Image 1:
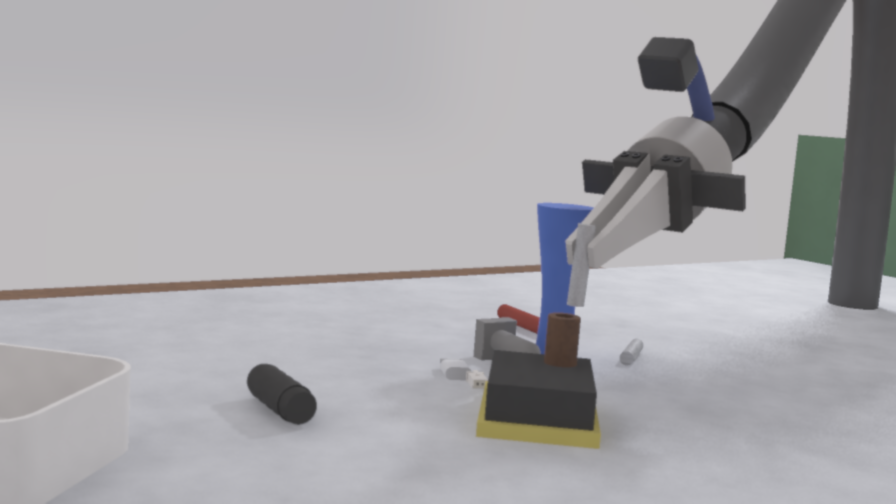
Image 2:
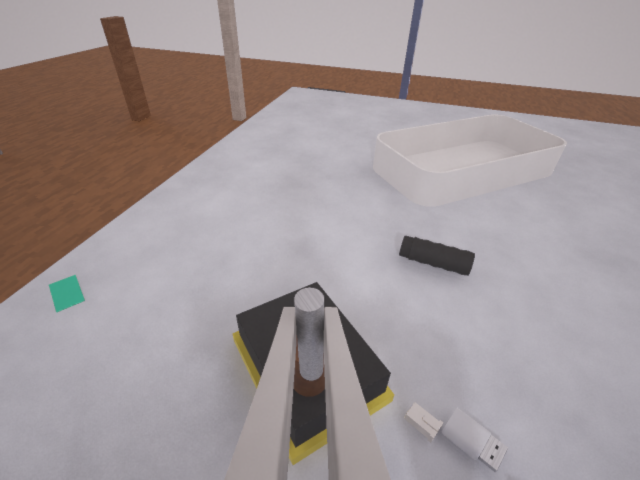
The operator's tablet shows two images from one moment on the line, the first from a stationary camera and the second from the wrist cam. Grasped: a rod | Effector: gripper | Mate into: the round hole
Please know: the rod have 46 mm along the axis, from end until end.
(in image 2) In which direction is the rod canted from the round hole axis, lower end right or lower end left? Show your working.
Lower end at x=311, y=369
30 mm back along its center line: x=310, y=327
If it were straight, that would be at x=312, y=324
The difference has a component of 2.2 px left
At about 2.75 px/mm, that's 2.2 / 2.75 = 0.8 mm
Its tail end leans asin(0.8 / 30) = 2° that way, so its lower end points right
=> Right

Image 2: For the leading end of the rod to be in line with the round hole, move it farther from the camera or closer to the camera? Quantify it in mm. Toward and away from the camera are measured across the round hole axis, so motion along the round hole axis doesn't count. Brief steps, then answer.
Image 2: lower end at x=311, y=369, round hole at x=309, y=347
Image 1: lower end at x=575, y=305, round hole at x=564, y=315
Let g be the gap along the axis, d the offset away from image 2's camera, and s the offset to the right in image 2
s ≈ 0.9 mm
In image 2 it looks -8.8 mm out along the axis: 0.56 g + 0.83 d = -8.8
In image 1 it looks 6.5 mm out along the axis: 0.98 g - 0.17 d + 0.09 s = 6.5
Solving: g = 4.2 mm, d = -13.4 mm
=> Farther, 13.4 mm

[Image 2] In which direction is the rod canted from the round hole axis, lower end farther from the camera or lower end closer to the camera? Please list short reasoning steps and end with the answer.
If it were straight, the rod would be seen about 31° from end-on
It's seen about 28° from end-on
Its tail end leans 31 - 28 = 3° closer to the camera, so its lower end points farther from the camera
=> Farther
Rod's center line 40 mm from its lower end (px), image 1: x=585, y=236
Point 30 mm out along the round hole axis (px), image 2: x=310, y=303
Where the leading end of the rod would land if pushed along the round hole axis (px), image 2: x=311, y=374
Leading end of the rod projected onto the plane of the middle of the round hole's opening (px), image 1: x=574, y=312

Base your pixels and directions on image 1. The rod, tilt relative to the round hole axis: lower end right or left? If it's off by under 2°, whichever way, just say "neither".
Left

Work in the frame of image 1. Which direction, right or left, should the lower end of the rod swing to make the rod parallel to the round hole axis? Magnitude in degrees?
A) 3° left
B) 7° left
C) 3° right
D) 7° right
C
